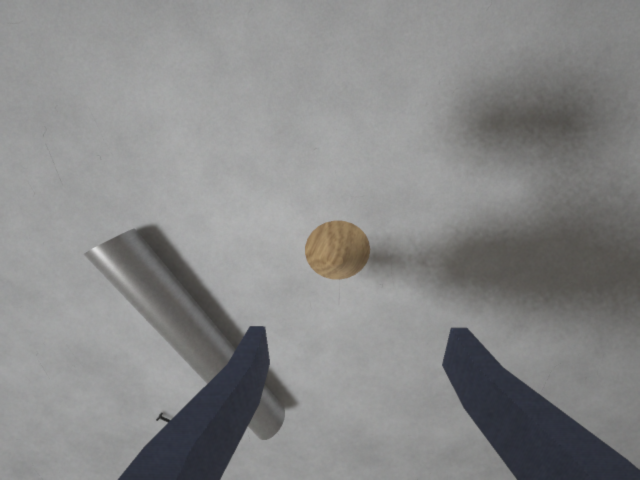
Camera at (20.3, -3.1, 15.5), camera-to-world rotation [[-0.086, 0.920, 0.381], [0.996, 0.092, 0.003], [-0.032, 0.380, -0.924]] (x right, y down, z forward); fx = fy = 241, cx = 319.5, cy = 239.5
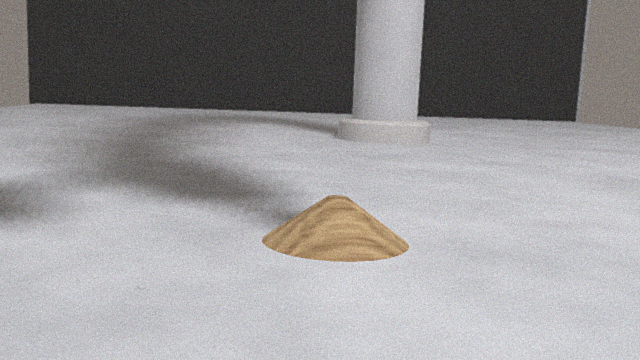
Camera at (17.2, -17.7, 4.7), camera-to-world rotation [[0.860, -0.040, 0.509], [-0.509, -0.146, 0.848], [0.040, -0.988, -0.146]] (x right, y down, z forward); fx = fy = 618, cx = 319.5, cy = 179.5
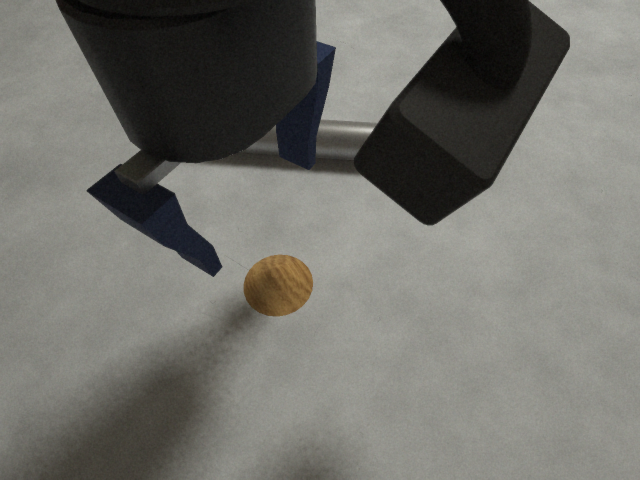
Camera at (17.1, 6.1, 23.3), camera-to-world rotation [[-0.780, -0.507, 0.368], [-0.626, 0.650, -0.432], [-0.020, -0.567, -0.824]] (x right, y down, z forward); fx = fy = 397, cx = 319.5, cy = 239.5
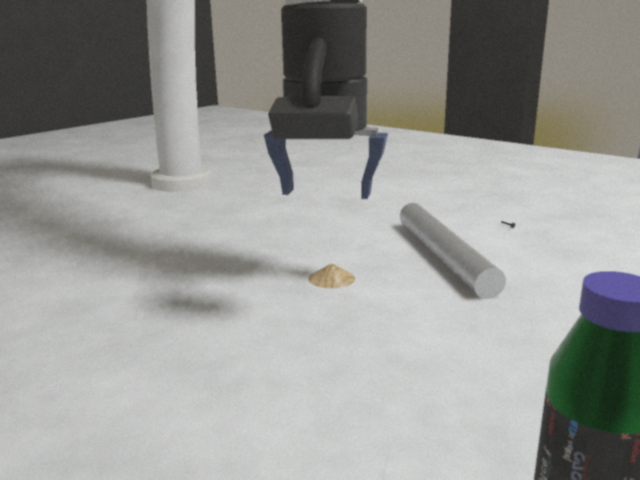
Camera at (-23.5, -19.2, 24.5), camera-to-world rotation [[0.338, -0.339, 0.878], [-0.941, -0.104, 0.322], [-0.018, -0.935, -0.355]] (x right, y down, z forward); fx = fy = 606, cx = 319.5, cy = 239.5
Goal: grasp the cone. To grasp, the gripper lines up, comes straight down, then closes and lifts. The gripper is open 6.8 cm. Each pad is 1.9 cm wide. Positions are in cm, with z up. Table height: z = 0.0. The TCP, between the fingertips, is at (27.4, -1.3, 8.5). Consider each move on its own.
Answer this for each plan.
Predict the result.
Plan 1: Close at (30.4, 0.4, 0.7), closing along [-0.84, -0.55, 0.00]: A finger hits the cone on the way in.
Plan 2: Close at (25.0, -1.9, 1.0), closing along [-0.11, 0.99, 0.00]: The fingers miss it, and close on air.
